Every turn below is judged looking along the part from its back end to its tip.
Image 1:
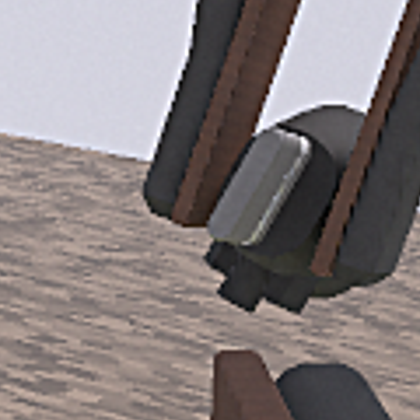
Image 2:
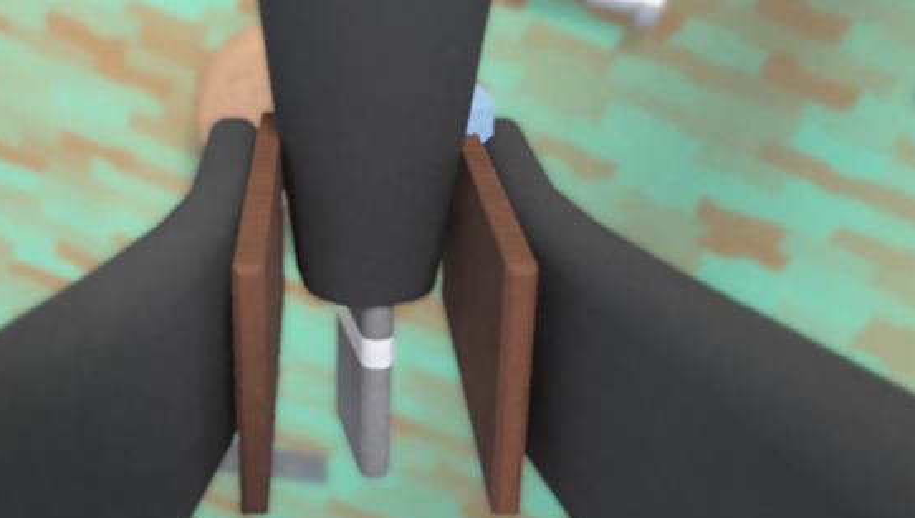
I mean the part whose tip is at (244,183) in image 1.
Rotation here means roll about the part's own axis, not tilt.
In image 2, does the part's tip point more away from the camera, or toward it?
away
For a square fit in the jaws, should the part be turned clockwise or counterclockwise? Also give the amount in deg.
11 degrees clockwise
